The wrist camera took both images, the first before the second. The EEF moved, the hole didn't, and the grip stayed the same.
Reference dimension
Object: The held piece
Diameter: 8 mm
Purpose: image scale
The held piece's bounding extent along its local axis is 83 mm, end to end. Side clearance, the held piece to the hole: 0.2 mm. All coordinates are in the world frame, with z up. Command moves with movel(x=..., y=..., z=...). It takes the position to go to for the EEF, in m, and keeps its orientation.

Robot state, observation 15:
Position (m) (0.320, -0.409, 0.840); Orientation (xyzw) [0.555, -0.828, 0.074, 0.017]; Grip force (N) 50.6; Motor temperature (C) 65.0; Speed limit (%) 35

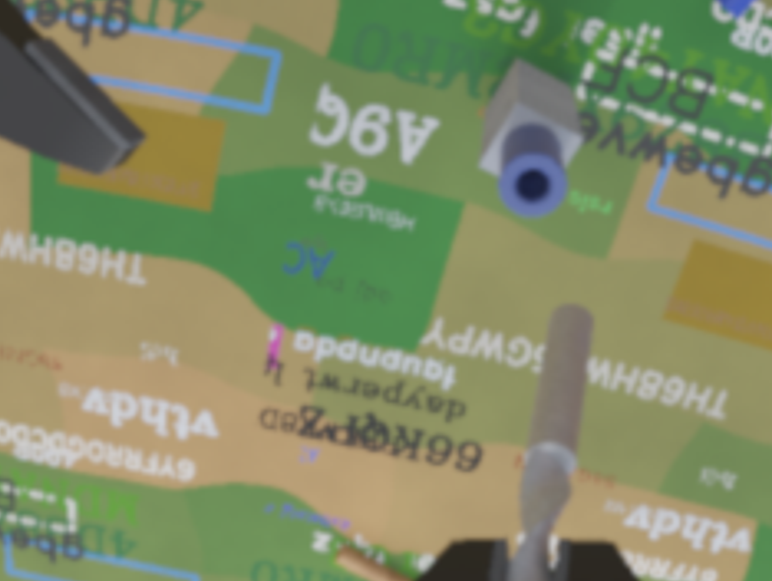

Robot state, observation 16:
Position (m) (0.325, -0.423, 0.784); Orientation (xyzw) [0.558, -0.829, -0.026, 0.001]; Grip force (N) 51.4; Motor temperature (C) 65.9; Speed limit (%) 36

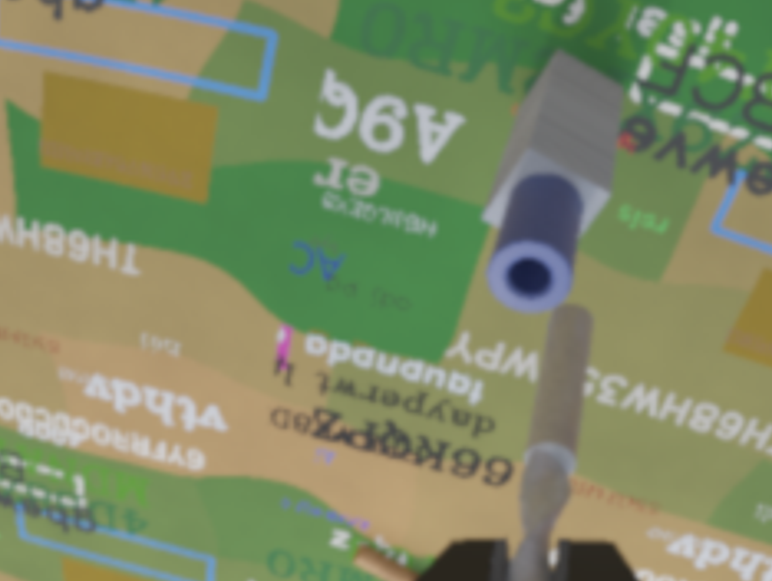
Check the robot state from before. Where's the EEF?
(0.325, -0.423, 0.784)

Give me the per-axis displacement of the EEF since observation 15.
(0.005, -0.014, -0.056)

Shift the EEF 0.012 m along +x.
movel(x=0.337, y=-0.423, z=0.784)
